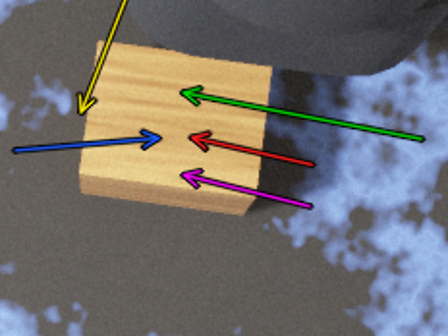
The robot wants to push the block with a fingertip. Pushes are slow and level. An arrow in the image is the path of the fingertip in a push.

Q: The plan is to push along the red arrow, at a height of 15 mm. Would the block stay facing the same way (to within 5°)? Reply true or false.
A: true
